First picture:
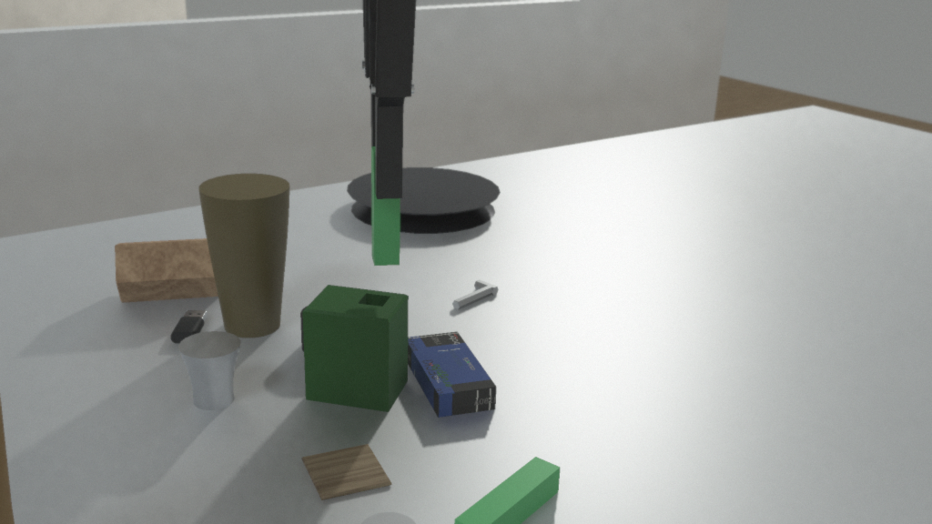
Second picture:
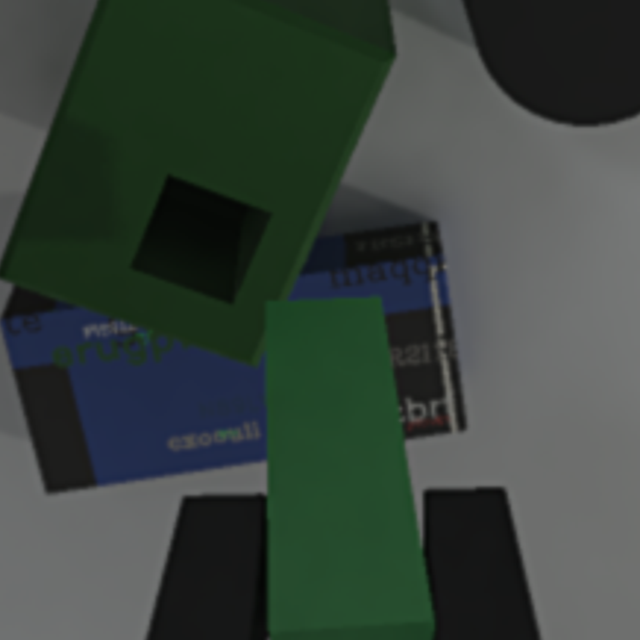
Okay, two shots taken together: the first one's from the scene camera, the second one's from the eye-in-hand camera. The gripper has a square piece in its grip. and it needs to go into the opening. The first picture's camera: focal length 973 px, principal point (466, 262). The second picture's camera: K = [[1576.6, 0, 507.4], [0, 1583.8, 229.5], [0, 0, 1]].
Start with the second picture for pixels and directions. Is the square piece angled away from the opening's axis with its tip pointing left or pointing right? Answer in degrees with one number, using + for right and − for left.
-2
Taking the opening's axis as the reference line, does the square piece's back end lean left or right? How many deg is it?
right, 2 degrees
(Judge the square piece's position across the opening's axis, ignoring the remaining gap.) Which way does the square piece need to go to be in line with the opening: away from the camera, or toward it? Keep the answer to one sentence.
It needs to go toward the camera.
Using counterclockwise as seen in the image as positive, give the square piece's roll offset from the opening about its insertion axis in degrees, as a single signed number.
24
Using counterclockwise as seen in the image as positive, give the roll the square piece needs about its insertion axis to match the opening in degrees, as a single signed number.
-24
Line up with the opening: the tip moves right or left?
left
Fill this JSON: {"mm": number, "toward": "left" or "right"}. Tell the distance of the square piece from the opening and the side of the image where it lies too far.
{"mm": 15.7, "toward": "right"}
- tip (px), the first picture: (385, 261)
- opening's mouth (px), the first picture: (374, 299)
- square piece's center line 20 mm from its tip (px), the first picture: (385, 225)
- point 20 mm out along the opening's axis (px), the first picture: (374, 264)
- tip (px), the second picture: (324, 350)
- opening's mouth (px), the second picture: (200, 240)
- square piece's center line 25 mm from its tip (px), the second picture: (333, 462)
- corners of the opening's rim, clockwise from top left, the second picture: (167, 173), (272, 213), (232, 305), (129, 268)
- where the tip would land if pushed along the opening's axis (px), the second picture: (323, 293)
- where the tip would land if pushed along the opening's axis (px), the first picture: (385, 287)
